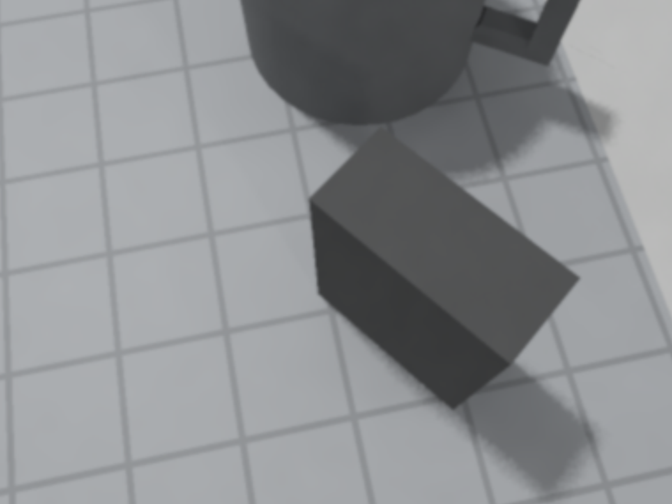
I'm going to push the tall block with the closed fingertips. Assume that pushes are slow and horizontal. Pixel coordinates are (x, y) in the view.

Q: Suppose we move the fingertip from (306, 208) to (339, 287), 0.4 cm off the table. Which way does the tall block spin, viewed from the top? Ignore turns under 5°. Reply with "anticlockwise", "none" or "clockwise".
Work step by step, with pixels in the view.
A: In the view, it goes mostly down.
The center of mass is at (421, 287). Projected to the push's height, it's at (409, 318).
The push's line passes left of the center of mass.
Pushing down, left of the center of mass, turns it counterclockwise.
Answer: anticlockwise
